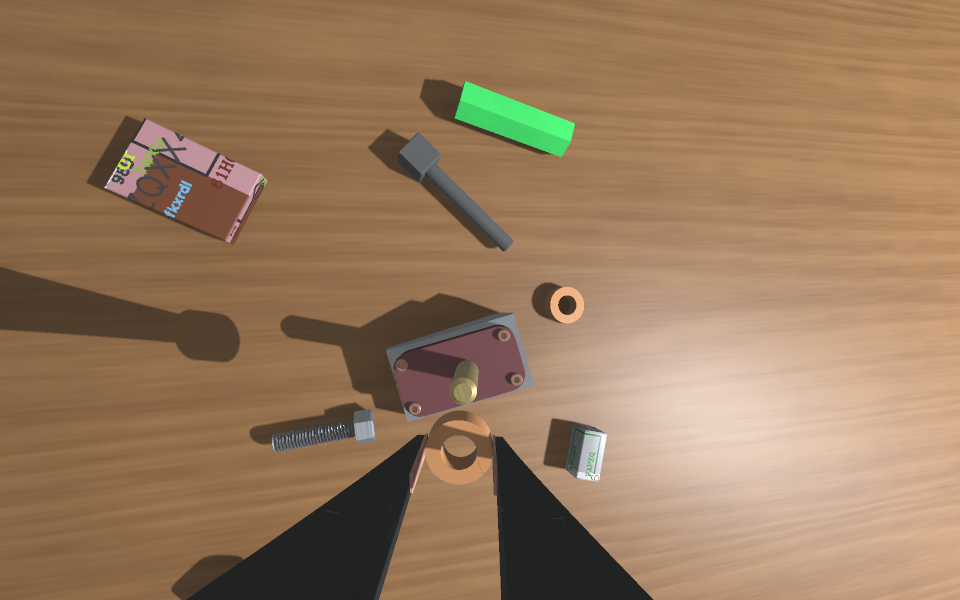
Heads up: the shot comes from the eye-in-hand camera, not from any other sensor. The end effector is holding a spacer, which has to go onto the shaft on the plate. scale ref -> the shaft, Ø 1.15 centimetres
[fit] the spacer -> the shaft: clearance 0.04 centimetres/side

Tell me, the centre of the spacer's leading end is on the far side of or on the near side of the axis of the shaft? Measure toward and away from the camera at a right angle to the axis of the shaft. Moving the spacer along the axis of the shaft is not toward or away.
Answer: far side
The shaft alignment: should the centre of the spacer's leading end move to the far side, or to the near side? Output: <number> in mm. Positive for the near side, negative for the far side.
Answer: +11.0
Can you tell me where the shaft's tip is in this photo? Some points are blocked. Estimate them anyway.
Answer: (462, 392)
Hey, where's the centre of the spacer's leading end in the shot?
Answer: (460, 440)
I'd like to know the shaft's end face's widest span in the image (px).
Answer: 18
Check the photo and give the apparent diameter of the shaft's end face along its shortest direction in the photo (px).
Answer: 18
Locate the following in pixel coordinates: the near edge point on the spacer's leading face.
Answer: (465, 410)
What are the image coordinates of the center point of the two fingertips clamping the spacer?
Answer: (460, 442)
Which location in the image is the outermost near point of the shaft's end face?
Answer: (464, 383)
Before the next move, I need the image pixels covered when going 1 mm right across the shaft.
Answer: 2.4
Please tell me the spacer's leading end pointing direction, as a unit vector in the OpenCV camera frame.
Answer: [0.01, -0.11, 0.99]
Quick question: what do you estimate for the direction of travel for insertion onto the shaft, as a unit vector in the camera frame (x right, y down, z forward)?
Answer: [0.01, -0.04, 1.00]
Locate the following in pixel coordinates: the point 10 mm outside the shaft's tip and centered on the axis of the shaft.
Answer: (461, 399)
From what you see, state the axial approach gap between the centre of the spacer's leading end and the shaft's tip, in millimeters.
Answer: 22.4
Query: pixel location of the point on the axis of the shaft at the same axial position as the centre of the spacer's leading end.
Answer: (459, 409)
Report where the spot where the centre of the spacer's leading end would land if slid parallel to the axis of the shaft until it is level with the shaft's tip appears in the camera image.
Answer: (463, 419)
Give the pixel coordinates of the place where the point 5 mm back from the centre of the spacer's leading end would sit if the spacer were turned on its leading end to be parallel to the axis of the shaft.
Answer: (459, 446)
